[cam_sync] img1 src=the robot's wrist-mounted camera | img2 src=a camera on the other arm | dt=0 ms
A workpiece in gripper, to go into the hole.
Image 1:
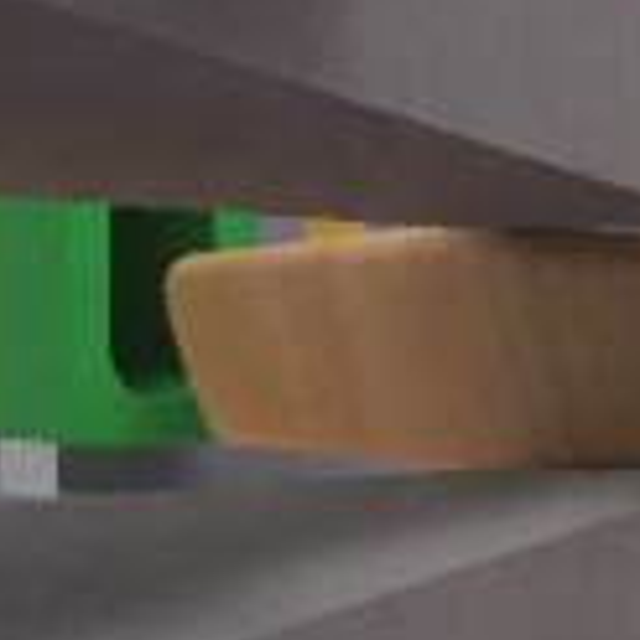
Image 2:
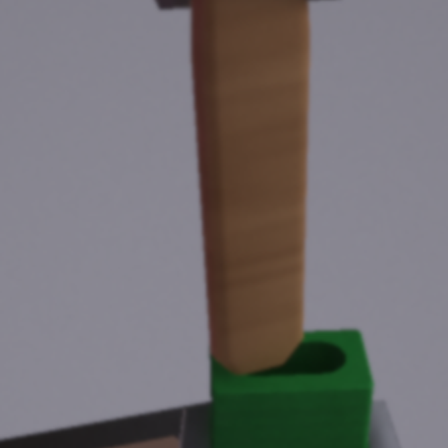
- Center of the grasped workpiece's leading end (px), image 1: x=199, y=349
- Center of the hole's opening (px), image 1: x=163, y=285
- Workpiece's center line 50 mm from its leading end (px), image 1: x=516, y=350
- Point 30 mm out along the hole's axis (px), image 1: x=317, y=264
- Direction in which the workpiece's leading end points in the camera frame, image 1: [-0.56, 0.00, 0.83]
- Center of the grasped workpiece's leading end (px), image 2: x=257, y=363
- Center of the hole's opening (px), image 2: x=288, y=358
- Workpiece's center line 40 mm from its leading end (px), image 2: x=252, y=95
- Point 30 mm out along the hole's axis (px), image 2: x=293, y=172
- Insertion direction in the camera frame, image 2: [0.04, 0.75, 0.65]
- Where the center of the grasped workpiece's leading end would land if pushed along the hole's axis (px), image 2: x=257, y=369
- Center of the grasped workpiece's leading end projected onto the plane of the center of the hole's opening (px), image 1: x=195, y=349
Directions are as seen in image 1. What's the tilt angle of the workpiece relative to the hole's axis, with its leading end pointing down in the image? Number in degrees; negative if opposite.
-1
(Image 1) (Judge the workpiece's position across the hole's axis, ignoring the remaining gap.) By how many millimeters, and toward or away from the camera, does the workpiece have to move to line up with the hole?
1.9 mm toward the camera.
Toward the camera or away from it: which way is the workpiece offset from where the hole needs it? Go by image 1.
Away
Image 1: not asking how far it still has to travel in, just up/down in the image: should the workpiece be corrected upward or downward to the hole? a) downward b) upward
b
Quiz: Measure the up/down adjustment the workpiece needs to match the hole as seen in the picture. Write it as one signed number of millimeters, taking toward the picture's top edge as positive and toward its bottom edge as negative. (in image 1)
+5.0 mm
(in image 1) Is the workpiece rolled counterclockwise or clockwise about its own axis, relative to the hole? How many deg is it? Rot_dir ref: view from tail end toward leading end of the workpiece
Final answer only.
Counterclockwise, 18 deg
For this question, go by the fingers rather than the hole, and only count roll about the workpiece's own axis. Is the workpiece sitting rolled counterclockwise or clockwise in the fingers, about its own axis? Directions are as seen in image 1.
Counterclockwise
